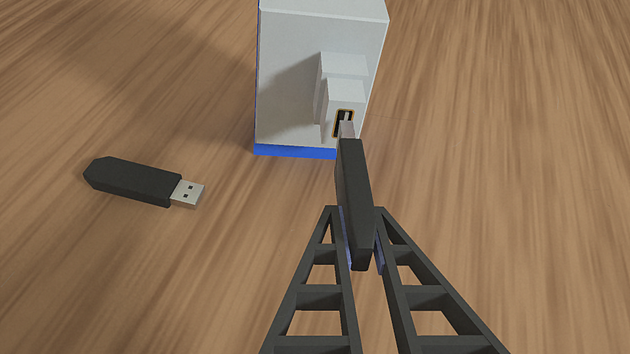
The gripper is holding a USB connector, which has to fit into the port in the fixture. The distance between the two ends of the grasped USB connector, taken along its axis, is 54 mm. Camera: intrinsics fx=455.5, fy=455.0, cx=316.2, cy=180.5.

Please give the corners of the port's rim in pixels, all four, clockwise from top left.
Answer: (338, 109), (353, 110), (346, 137), (332, 136)

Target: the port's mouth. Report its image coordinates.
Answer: (342, 124)

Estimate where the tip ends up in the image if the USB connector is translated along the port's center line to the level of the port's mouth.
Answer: (343, 124)

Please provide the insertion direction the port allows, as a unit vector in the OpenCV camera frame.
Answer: [-0.04, -0.74, 0.67]

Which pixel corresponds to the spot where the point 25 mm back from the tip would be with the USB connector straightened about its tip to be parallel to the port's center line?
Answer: (350, 188)

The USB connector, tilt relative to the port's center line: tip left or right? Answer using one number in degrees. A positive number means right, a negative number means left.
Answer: -1

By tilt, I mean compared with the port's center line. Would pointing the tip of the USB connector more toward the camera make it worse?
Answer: No

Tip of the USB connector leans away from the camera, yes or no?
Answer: Yes

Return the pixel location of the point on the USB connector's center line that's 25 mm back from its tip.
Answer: (351, 184)

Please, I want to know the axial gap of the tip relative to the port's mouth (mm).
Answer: 5.2

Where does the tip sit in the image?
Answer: (344, 134)

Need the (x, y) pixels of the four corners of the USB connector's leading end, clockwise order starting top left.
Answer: (339, 119), (352, 120), (348, 147), (335, 147)

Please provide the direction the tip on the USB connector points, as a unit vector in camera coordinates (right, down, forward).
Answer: [-0.04, -0.69, 0.72]

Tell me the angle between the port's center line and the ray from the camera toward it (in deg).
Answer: 41
